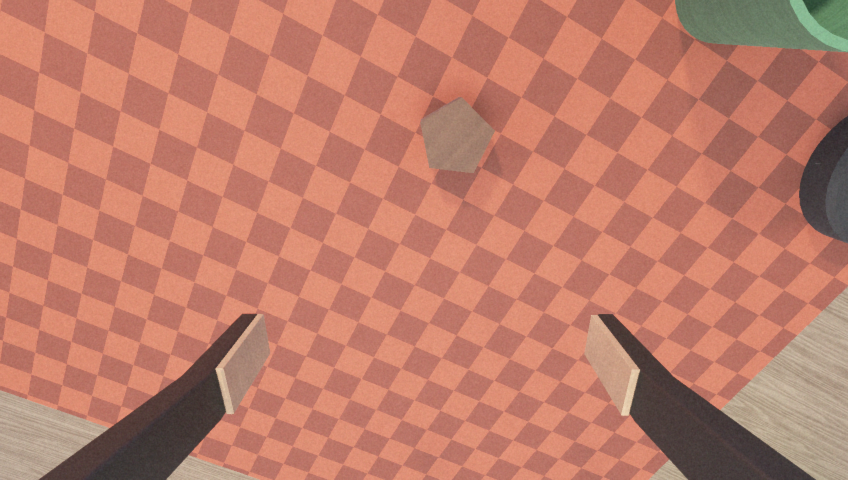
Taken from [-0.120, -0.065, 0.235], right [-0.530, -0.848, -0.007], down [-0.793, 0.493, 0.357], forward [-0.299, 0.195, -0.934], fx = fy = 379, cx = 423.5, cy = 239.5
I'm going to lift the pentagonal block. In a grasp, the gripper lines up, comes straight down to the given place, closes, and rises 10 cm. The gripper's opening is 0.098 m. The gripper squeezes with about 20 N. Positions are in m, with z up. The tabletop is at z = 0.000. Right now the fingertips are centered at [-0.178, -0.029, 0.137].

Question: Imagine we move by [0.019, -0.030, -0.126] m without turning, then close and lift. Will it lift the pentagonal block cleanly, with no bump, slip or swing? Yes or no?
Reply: Yes

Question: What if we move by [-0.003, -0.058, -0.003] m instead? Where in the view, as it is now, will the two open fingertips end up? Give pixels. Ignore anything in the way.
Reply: [431, 245] and [775, 245]

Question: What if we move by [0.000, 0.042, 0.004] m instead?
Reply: [160, 400] and [467, 401]
